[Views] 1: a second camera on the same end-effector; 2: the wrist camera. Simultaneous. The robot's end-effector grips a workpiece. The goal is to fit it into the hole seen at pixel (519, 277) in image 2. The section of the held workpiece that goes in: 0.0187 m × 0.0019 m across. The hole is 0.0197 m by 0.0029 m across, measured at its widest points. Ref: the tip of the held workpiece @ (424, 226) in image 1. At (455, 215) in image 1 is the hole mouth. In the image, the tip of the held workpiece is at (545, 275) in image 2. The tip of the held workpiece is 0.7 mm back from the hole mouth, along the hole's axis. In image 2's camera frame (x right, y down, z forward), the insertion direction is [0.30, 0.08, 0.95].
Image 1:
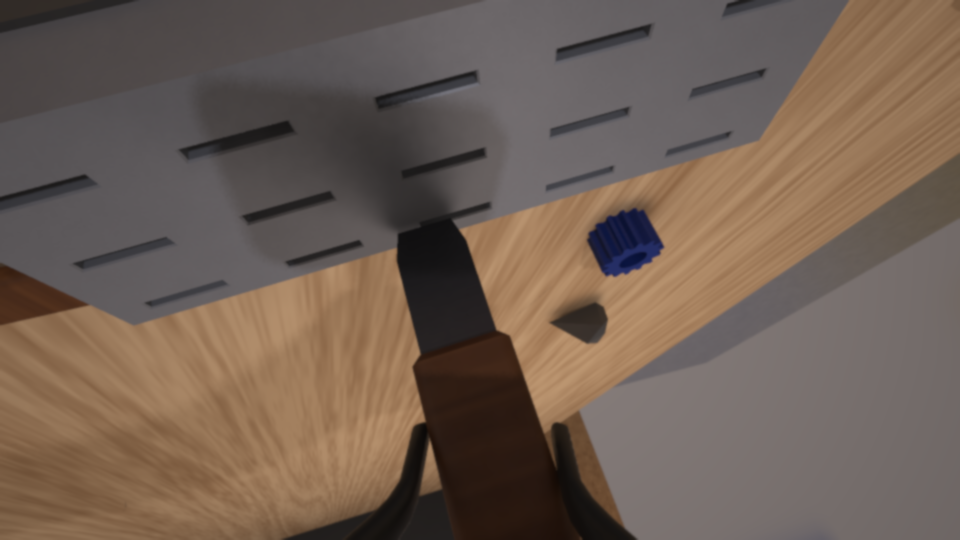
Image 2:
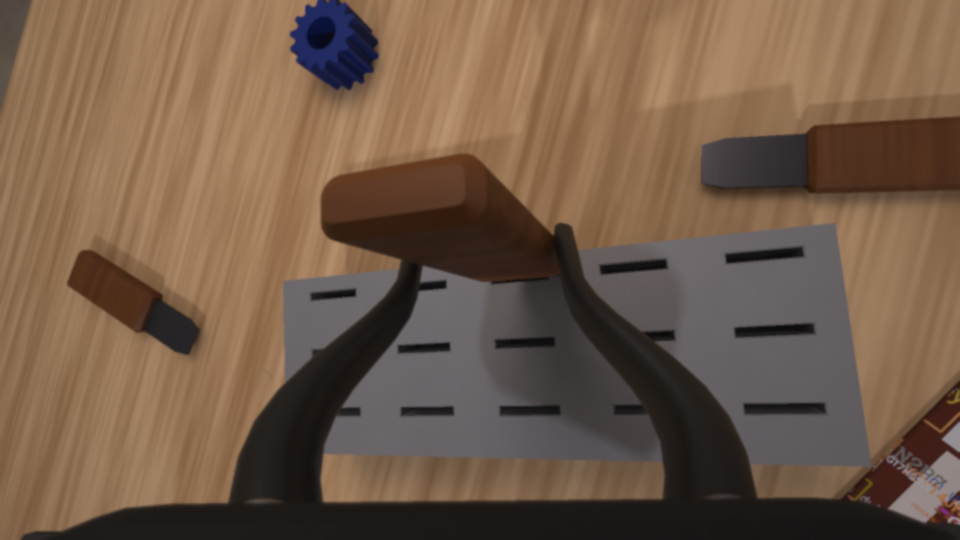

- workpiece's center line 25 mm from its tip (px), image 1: (449, 310)
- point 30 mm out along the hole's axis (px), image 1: (488, 314)
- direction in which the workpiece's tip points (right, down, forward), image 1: [-0.30, -0.86, 0.42]
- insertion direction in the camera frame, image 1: [-0.30, -0.84, 0.45]
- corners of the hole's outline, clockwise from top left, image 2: (490, 275), (548, 270), (549, 279), (490, 284)
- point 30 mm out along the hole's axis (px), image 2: (492, 270)
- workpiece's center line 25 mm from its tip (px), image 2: (527, 266)
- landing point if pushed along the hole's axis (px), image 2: (545, 275)
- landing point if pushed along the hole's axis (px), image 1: (424, 224)
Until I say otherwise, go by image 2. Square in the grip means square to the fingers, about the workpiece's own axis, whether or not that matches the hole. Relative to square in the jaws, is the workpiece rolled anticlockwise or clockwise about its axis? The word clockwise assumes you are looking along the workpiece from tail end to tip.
anticlockwise
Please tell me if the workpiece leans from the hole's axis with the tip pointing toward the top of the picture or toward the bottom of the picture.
down
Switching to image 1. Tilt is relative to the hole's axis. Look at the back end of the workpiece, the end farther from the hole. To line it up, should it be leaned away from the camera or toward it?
Toward it
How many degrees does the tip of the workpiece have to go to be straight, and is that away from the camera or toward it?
2°, away from the camera
